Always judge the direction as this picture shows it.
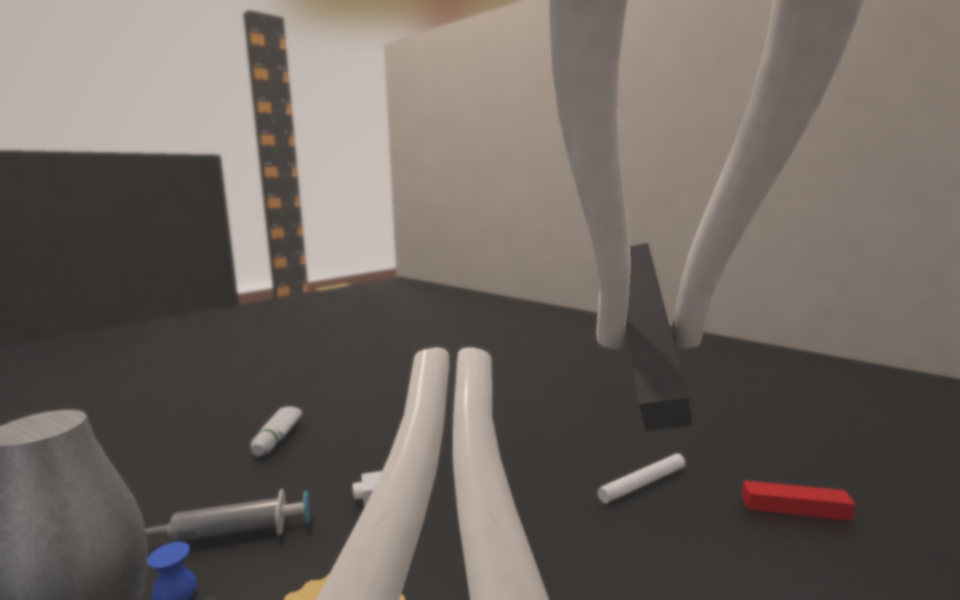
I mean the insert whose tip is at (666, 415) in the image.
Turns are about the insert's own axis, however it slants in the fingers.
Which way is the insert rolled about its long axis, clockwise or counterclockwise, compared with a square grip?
Counterclockwise
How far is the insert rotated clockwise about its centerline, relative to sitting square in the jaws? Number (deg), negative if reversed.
-13
